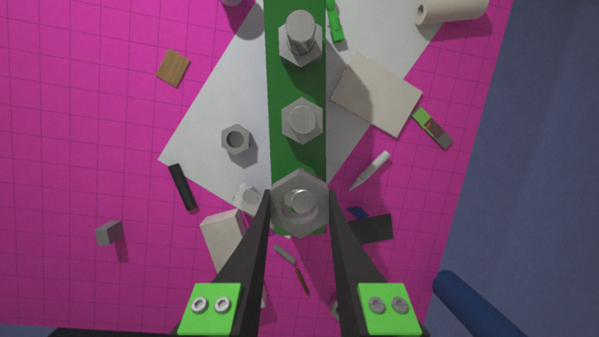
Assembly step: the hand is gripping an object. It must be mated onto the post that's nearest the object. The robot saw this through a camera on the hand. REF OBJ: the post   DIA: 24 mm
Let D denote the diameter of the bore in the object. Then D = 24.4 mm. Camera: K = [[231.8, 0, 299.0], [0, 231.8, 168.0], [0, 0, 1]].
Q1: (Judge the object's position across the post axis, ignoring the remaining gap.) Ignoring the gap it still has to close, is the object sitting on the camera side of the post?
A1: Yes
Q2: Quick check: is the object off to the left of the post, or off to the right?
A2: It's off to the left.
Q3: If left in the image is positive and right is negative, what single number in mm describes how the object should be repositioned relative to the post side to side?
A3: -4 mm
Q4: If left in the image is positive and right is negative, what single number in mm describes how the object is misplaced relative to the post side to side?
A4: +4 mm
